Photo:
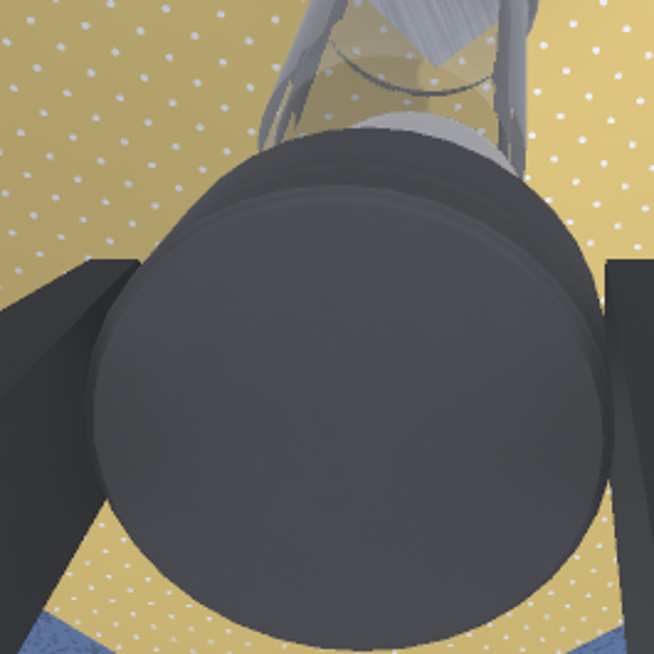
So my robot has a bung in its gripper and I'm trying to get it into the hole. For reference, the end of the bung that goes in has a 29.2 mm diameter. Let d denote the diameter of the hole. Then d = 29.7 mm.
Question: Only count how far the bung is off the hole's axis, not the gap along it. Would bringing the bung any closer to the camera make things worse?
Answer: Yes

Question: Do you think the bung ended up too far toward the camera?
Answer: Yes

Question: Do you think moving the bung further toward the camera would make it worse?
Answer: Yes

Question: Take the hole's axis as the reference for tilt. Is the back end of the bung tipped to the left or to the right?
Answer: left

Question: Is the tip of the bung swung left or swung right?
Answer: It's swung right.

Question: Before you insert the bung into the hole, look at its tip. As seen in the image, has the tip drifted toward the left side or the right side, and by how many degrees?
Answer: The right side, 3 degrees

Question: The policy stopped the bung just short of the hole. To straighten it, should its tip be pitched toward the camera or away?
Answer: Its tip should be pitched toward the camera.

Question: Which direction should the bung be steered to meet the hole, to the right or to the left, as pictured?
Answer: It should be steered to the left.

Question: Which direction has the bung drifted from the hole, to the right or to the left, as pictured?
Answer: It has drifted to the right.

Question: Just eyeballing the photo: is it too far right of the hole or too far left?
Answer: It's too far right.
